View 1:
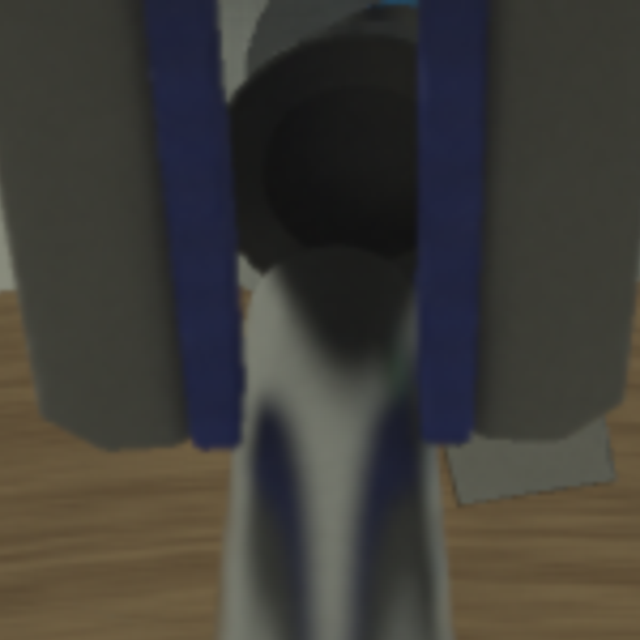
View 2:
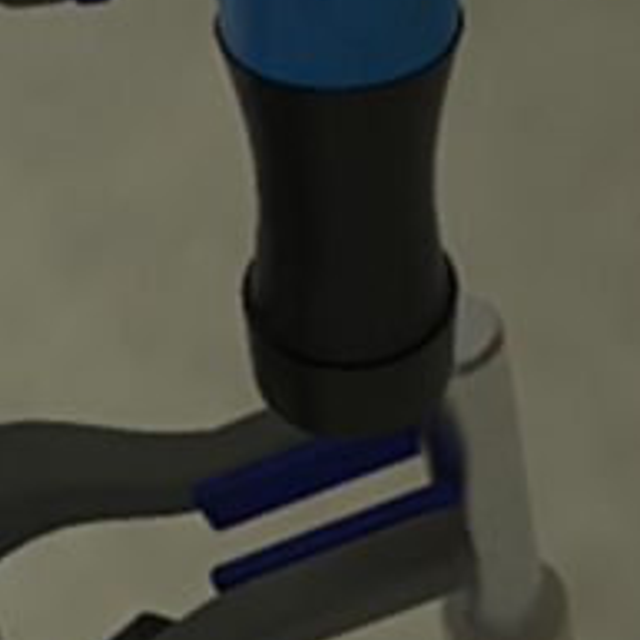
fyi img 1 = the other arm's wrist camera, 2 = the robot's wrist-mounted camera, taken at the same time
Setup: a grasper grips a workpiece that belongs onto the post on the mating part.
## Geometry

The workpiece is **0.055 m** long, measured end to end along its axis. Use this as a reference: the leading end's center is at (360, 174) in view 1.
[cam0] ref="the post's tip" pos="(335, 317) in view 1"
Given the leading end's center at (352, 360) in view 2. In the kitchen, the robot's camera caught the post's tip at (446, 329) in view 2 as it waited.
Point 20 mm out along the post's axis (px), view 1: (336, 185)
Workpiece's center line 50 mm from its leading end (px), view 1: (413, 68)
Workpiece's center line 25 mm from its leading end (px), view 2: (341, 88)
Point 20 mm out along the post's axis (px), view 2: (399, 118)
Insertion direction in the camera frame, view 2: [0.19, 0.47, 0.86]
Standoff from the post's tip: 1.4 mm
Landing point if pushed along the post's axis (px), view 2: (356, 372)
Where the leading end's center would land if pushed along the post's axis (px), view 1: (360, 184)
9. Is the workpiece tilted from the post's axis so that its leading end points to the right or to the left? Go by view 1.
Left
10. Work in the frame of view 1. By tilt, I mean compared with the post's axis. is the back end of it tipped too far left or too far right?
right
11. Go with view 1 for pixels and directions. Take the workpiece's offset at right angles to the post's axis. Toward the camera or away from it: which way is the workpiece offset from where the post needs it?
Toward
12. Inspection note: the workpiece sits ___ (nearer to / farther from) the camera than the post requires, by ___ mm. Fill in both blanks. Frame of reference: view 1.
Nearer to, 7.3 mm
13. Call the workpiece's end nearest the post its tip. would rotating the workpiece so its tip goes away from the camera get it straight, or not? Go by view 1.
yes
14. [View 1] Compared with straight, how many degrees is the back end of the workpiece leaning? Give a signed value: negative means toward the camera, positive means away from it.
+9°
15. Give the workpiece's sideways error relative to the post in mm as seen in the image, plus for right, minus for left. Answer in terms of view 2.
-7.2 mm
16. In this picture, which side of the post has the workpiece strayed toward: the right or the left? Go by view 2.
It has strayed toward the left.
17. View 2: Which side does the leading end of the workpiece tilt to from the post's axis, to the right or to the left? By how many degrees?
Left, 10°
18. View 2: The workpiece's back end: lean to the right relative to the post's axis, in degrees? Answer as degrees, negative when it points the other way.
10
